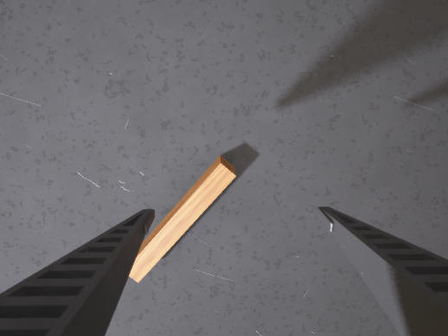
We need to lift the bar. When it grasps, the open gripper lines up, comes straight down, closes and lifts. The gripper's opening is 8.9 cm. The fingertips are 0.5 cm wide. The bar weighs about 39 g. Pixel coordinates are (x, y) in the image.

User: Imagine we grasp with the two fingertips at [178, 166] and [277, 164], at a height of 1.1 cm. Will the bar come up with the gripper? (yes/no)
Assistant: no
